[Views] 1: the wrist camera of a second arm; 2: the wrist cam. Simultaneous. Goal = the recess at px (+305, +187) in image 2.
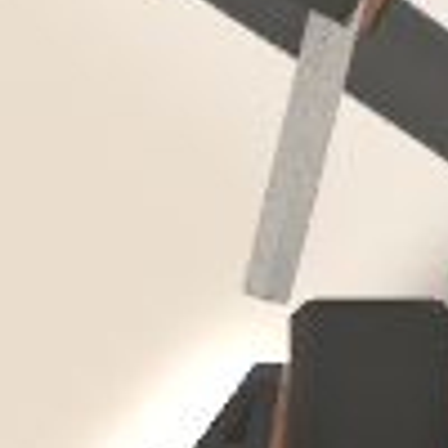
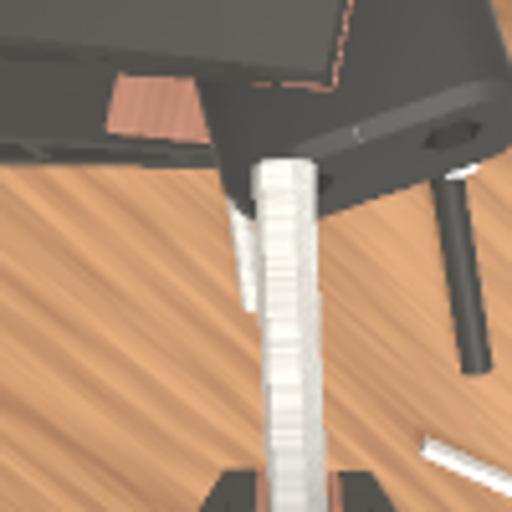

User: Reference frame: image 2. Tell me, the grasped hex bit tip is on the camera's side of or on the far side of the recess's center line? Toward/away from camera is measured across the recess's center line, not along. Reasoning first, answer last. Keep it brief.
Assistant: Image 2: tip at [283, 161], recess at [305, 187]
Image 1: tip at [265, 297], recess at [356, 306]
Let g be the gap along the axis, d the offset away from image 2's camera, and s the offset to the right in image 2
s ≈ -1.7 mm
In image 2 it looks -3.5 mm out along the axis: 0.92 g + 0.39 d = -3.5
In image 1 it looks -11.6 mm across the axis (right is positive): 0.99 d + 0.15 s = -11.6
Solving: g = 1.1 mm, d = -11.5 mm
Final answer: Camera's side
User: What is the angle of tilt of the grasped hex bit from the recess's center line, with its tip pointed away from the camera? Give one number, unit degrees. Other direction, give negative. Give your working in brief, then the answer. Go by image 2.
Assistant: If it were straight, the grasped hex bit would be seen about 66° from end-on
It's seen about 83° from end-on
Its back end leans 83 - 66 = 17° away from the camera, so its tip points towards the camera
Final answer: -17
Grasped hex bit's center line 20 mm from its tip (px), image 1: [303, 143]
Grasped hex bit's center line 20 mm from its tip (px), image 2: [290, 338]
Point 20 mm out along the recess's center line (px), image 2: [348, 340]
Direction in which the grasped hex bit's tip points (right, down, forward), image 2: [-0.04, -1.00, -0.05]
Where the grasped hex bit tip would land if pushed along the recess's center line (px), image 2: [280, 152]
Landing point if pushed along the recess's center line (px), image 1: [265, 306]
